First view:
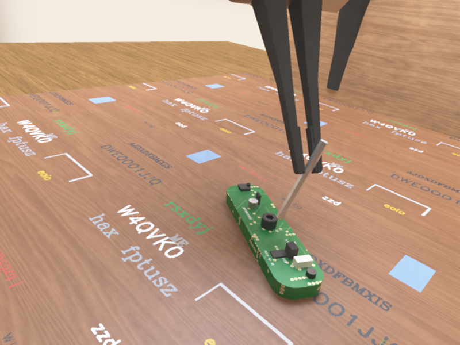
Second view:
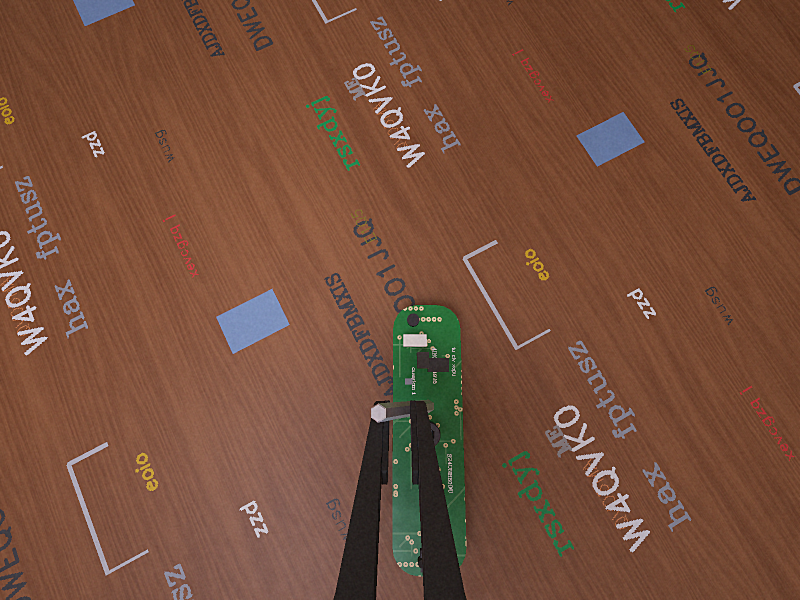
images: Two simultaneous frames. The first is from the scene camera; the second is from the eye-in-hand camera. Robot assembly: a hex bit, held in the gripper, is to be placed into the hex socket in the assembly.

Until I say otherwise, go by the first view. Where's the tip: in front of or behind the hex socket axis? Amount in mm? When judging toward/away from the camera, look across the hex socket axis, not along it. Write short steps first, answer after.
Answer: Tip at (279, 218), hex socket at (270, 216)
Gap along the axis ≈ 7.5 mm
Pushed straight in, it lands at (277, 227)
Its miss has a component of 8.9 px toward the viewer
Scale that way ≈ 0.83 px/mm
Offset = 8.9 / 0.83 = 10.7 mm
So: 10.7 mm in front
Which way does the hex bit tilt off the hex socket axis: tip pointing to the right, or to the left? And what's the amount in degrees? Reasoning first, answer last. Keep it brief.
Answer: Tip at (279, 218)
50 mm back along its center line: (318, 152)
If it were straight, that would be at (294, 148)
The difference has a component of 24.8 px to the right
At about 1.71 px/mm, that's 24.8 / 1.71 = 14.5 mm
Its tail end leans asin(14.5 / 50) = 17° that way, so its tip points to the left
So: 17° left
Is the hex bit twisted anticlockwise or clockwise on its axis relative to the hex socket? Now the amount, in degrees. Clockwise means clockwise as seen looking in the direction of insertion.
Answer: 0°
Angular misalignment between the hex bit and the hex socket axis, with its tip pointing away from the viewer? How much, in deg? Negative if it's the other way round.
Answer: -8
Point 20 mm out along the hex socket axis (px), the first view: (274, 192)
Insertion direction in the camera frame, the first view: [-0.11, 0.88, 0.45]
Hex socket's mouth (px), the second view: (428, 435)
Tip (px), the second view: (429, 406)
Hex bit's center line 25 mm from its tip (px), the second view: (411, 408)
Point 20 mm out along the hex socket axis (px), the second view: (431, 442)
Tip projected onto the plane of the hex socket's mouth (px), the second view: (427, 405)
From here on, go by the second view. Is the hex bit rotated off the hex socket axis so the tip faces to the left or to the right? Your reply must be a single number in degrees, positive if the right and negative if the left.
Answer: 19
